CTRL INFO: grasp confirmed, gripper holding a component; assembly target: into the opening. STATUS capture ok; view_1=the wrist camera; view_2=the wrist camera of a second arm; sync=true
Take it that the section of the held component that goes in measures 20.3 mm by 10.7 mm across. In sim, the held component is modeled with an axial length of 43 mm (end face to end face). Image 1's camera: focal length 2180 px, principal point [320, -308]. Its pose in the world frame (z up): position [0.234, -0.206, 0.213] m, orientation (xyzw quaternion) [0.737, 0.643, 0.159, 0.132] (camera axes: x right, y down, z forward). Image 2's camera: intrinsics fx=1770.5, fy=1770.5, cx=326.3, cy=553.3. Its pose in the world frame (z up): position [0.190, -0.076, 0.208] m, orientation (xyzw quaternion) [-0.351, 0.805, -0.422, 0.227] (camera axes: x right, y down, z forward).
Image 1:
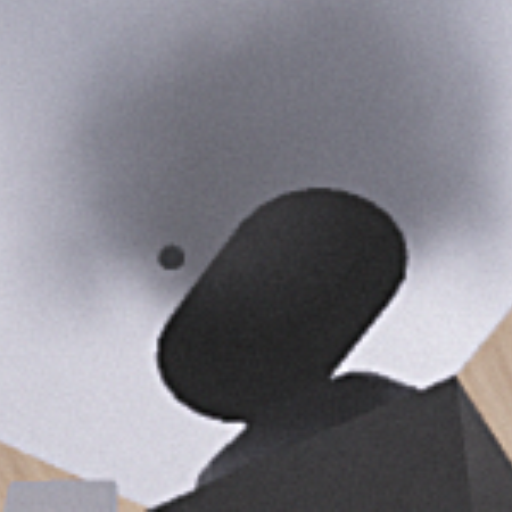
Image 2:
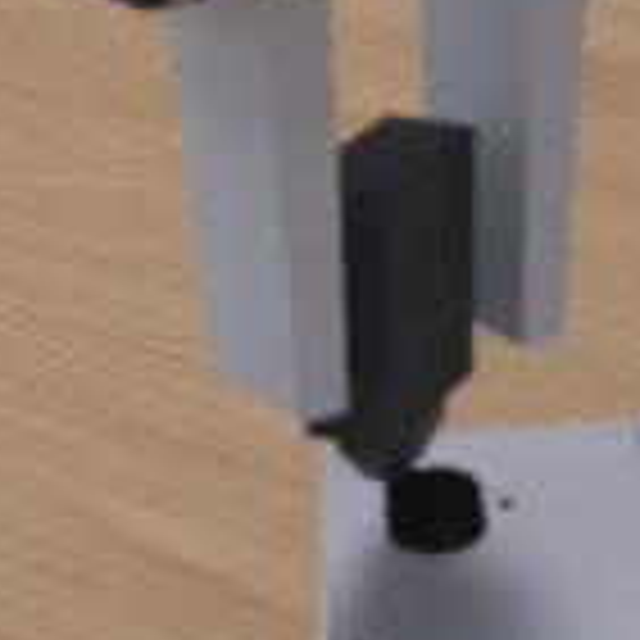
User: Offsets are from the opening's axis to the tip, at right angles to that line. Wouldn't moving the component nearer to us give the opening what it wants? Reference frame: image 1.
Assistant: Yes
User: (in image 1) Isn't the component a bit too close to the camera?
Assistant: No
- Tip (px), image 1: [325, 418]
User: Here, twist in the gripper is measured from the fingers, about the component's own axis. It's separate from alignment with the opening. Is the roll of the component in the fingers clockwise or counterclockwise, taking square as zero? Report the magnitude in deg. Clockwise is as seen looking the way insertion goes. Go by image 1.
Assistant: 28.0° counterclockwise
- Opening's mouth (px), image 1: [281, 309]
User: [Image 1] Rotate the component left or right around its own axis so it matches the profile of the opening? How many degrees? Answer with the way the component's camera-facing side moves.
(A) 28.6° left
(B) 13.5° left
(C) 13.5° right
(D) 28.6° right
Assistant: A
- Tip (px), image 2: [393, 461]
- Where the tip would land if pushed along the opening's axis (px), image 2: [395, 500]
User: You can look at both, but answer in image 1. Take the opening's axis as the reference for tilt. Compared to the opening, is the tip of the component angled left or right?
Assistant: Right.
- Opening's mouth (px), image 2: [434, 508]
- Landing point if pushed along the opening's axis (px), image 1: [320, 361]
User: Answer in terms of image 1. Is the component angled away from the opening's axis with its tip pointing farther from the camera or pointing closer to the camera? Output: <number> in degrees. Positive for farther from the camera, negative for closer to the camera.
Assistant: 0.5
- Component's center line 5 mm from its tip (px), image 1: [328, 467]
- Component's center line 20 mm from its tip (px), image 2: [390, 325]
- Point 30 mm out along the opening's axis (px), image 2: [425, 305]
